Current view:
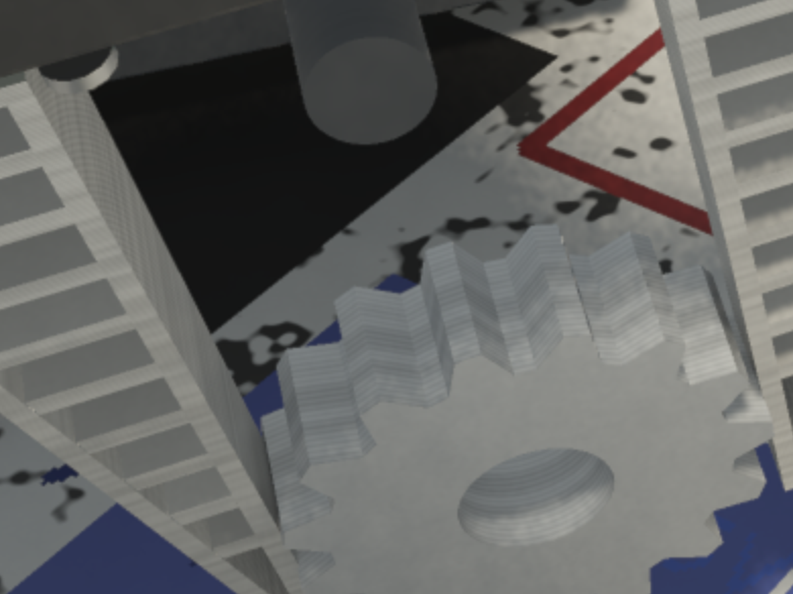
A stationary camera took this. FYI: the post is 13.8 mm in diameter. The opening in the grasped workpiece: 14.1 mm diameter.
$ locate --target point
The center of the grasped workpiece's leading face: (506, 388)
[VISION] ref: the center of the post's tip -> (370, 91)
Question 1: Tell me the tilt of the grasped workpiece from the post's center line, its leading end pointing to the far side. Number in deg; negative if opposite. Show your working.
If it were straight, the grasped workpiece would be seen about 43° from end-on
It's seen about 52° from end-on
Its tail end leans 52 - 43 = 9° to the far side, so its leading end points to the near side
Answer: -9

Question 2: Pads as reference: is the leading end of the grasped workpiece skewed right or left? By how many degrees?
0 degrees

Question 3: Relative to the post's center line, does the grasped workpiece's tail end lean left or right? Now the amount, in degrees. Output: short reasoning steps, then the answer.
Leading end at (506, 388)
10 mm back along its center line: (529, 472)
If it were straight, that would be at (527, 461)
The difference has a component of 0.0 px left
At about 11.38 px/mm, that's 0.0 / 11.38 = 0.0 mm
Its tail end leans asin(0.0 / 10) = 0° that way
Answer: 0 degrees

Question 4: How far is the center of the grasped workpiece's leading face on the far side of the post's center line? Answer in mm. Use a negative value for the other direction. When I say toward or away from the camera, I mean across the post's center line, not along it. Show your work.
Leading end at (506, 388), post at (370, 91)
Gap along the axis ≈ 47.7 mm
Pushed straight on, it lands at (425, 93)
Its miss has a component of 15.4 px to the far side
Scale that way ≈ 7.65 px/mm
Offset = 15.4 / 7.65 = 2.0 mm
Answer: 2.0
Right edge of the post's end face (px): (435, 75)
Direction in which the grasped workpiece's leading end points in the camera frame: [-0.34, -0.71, 0.62]
